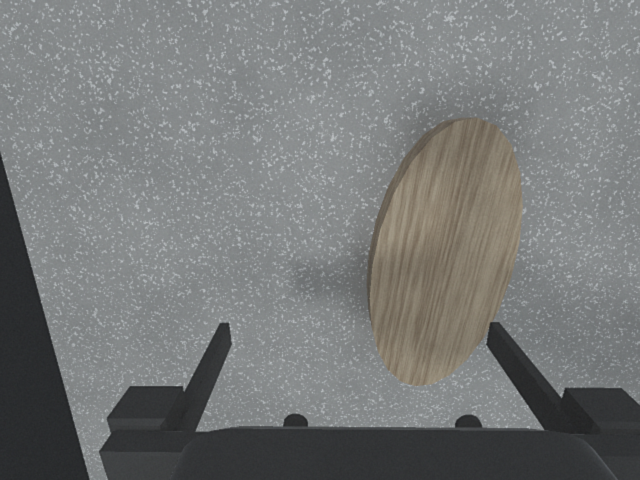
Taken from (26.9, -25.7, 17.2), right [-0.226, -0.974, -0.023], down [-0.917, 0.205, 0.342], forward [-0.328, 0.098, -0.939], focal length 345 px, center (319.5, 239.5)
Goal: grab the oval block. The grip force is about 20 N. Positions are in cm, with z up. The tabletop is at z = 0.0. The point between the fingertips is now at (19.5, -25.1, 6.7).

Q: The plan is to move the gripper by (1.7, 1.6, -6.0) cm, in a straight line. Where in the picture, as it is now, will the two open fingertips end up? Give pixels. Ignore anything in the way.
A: (222, 241) and (401, 239)

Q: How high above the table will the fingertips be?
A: 0.7 cm

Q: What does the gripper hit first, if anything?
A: The oval block

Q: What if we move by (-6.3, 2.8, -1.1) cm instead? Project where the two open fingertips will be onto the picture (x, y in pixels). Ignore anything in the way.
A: (222, 442) and (423, 443)

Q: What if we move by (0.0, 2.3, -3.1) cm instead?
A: (200, 301) and (404, 301)
